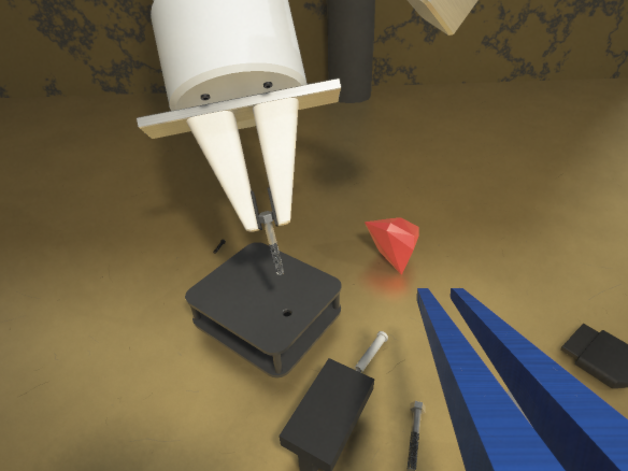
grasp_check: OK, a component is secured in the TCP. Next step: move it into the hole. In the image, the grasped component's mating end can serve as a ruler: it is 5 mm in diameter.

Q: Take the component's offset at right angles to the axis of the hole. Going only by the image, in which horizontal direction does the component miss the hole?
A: Leftward
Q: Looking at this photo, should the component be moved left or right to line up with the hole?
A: It should be moved right.
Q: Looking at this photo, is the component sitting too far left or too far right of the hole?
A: It's sitting too far left.
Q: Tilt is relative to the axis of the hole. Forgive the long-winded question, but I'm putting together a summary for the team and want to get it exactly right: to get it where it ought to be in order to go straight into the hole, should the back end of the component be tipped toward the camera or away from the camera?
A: Toward
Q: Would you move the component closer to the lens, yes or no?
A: No
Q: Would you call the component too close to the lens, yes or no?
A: Yes
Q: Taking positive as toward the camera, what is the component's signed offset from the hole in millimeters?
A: +2 mm
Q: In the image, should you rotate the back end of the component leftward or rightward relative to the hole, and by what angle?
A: Rightward, 7°
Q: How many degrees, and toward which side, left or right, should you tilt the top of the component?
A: 7 degrees, right
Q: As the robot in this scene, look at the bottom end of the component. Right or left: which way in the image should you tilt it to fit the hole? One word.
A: left
